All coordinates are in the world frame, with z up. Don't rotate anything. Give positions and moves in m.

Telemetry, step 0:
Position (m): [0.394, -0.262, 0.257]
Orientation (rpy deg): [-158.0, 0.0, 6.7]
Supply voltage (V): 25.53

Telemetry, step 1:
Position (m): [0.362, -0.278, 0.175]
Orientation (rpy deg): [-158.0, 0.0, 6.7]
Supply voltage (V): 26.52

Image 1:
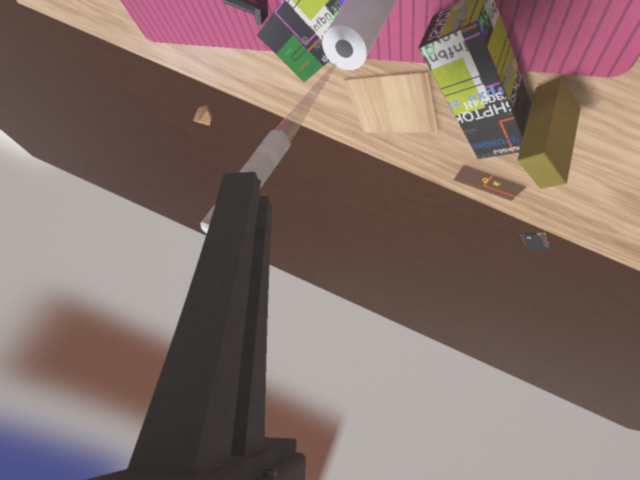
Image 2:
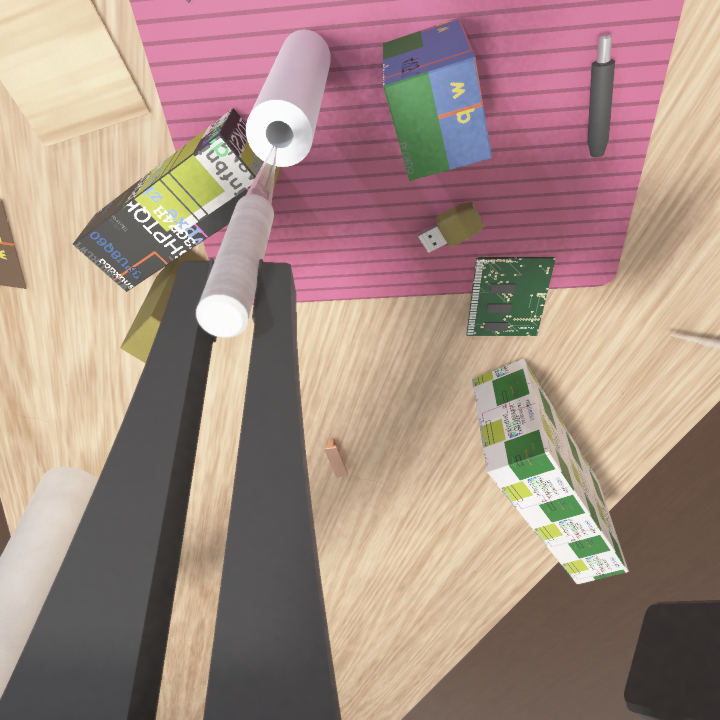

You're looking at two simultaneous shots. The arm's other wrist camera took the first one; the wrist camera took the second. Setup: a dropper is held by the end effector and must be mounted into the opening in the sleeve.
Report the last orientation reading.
[-158.0, 0.0, 6.7]
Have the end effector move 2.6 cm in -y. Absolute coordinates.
[0.362, -0.304, 0.175]
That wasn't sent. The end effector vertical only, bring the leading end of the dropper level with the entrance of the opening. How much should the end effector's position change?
[0.000, 0.000, -0.011]
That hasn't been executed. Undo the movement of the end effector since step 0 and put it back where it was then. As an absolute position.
[0.394, -0.262, 0.257]
